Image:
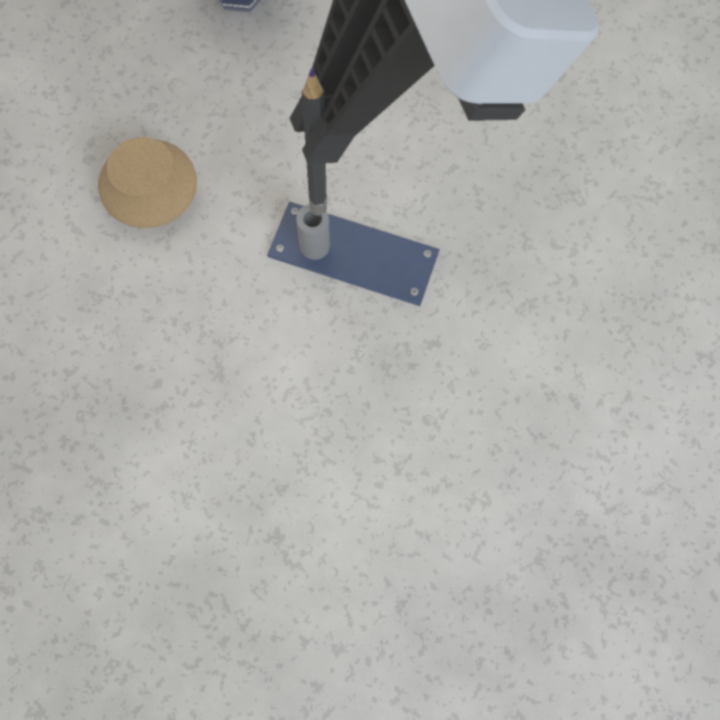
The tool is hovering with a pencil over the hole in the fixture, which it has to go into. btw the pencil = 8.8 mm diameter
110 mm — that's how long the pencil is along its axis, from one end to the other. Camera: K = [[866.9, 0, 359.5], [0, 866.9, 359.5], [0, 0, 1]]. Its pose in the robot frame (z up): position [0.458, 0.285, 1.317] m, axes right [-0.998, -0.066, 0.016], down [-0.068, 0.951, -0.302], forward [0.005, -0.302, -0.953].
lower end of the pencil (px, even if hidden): (318, 208)
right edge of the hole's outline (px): (321, 217)
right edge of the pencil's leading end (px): (325, 207)
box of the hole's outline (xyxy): [303, 209, 321, 226]
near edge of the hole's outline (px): (313, 226)
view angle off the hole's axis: 27 degrees
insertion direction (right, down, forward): [-0.02, 0.30, 0.95]
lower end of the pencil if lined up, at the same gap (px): (311, 208)
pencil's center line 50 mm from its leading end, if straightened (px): (314, 154)
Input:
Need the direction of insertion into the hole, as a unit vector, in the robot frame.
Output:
[0.00, 0.00, -1.00]
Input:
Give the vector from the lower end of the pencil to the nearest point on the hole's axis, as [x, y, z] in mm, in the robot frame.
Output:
[3.2, 0.5, 0.0]
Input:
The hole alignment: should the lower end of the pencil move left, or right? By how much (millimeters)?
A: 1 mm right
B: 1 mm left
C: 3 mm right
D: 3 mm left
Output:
D
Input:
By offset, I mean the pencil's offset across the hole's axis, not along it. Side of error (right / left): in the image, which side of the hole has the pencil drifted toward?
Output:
Right
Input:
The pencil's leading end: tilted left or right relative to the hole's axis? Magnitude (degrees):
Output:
0 degrees
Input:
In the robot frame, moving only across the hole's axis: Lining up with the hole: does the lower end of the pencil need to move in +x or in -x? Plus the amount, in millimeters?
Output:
+x, 3 mm
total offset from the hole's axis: 3 mm
